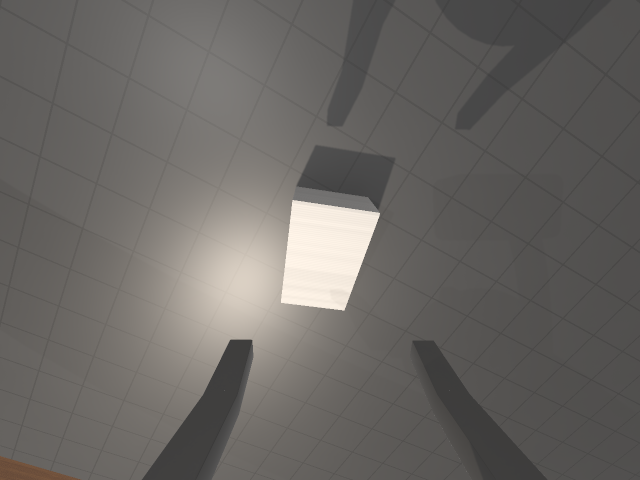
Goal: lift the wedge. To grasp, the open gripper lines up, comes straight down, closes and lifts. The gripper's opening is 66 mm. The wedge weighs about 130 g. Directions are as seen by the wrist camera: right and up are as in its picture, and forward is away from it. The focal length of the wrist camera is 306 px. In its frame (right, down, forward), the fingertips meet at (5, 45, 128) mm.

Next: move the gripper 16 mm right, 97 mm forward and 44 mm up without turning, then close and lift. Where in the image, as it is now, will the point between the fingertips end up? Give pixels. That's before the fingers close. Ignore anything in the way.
(348, 241)

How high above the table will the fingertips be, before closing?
24 mm

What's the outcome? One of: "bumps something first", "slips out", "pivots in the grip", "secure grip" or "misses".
bumps something first

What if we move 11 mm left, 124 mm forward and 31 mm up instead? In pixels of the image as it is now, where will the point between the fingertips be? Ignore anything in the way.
(313, 257)

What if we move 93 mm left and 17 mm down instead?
(109, 390)
